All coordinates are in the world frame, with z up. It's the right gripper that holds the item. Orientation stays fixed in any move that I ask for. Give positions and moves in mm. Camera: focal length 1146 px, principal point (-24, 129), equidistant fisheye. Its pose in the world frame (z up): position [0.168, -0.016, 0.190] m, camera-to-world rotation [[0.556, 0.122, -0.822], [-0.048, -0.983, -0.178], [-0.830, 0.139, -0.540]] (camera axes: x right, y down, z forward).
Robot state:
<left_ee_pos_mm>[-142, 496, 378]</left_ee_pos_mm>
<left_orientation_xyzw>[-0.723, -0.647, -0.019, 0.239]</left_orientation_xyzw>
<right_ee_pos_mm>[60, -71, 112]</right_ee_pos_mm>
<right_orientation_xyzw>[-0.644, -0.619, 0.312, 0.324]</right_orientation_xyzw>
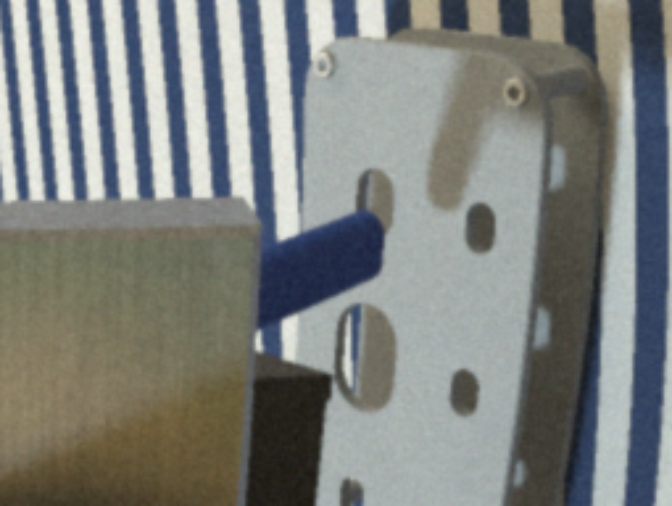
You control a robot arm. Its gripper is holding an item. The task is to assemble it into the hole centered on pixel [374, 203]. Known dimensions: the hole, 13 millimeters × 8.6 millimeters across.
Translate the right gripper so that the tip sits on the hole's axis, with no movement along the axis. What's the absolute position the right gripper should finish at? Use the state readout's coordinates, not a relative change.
[46, -70, 112]
